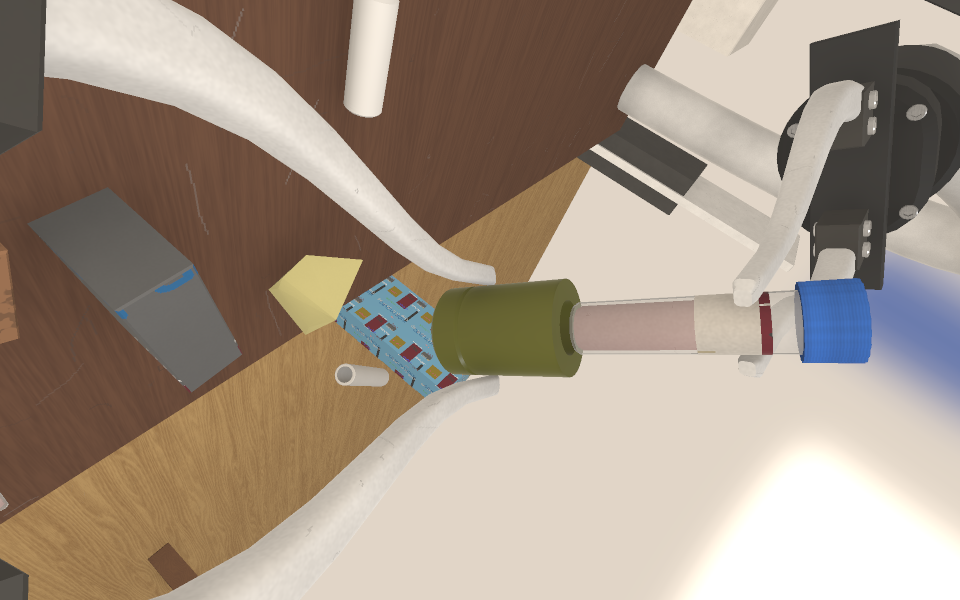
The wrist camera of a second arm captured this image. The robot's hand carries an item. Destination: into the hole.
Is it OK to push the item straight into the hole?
Yes. It's lined up and straight, so guide it straight in.
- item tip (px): [576, 328]
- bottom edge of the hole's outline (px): [570, 355]
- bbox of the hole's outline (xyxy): [559, 299, 578, 355]
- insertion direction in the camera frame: [-0.87, 0.06, 0.49]
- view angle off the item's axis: 72.1°
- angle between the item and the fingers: 72.1°
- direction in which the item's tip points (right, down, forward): [-0.87, 0.06, 0.49]
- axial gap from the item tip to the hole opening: 2 mm
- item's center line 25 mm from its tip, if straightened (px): [682, 325]
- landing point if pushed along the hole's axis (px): [569, 328]
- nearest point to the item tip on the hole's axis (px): [576, 327]
